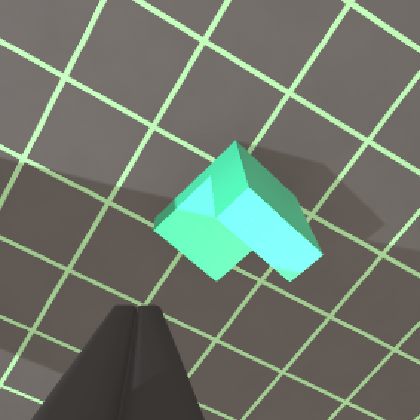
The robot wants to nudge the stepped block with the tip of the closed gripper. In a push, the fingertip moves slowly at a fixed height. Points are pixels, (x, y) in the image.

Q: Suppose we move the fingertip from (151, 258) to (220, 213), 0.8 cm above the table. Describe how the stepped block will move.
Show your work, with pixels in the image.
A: In the image, it goes mostly right.
The center of mass is at (243, 212). Projected to the push's height, it's at (240, 199).
The push's line passes through the center of mass.
Pushing right, through the center of mass, slides it with almost no turn.
Answer: It slides along with almost no turn.
